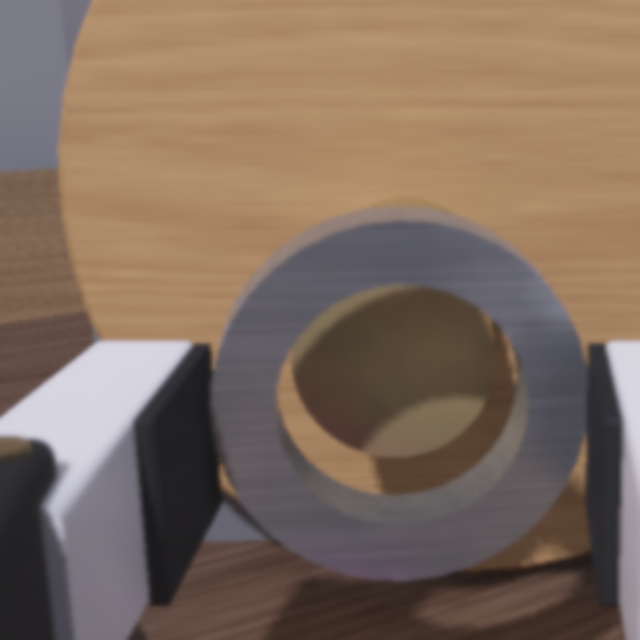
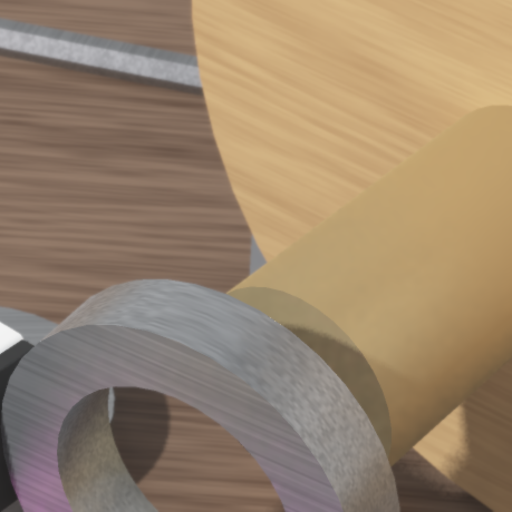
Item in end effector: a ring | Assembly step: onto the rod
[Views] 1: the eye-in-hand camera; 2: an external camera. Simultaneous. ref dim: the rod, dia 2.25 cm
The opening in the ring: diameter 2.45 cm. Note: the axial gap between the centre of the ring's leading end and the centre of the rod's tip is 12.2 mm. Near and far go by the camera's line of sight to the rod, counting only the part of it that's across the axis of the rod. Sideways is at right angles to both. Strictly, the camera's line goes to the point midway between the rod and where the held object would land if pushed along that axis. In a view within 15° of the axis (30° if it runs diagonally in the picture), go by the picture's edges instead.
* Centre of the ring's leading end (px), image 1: x=398, y=383
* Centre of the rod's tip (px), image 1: x=393, y=362
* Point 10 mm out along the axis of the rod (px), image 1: x=388, y=389
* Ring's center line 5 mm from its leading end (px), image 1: x=401, y=398
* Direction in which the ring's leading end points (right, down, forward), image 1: [-0.14, -0.32, 0.94]
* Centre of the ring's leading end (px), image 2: x=221, y=454
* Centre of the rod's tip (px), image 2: x=293, y=392
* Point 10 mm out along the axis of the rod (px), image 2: x=226, y=447
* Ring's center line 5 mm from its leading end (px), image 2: x=191, y=486
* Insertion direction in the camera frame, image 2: [0.57, -0.43, 0.70]
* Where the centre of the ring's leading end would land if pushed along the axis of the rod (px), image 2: x=303, y=387
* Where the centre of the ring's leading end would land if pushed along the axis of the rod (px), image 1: x=402, y=350

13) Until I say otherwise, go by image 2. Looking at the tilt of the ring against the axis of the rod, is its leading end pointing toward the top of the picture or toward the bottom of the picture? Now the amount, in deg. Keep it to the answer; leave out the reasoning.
Up, 5 deg

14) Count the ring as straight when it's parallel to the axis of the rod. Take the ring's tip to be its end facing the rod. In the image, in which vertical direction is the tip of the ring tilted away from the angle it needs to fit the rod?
Up

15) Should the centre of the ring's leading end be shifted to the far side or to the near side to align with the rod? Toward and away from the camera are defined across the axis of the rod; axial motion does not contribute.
Far side

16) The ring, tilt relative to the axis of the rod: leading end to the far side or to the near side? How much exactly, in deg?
Far side, 3 deg

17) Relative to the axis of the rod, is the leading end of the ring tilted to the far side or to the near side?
Far side

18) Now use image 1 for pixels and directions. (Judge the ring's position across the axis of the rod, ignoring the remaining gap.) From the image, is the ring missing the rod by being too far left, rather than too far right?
No

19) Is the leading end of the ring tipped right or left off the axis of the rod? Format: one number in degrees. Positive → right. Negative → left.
-6
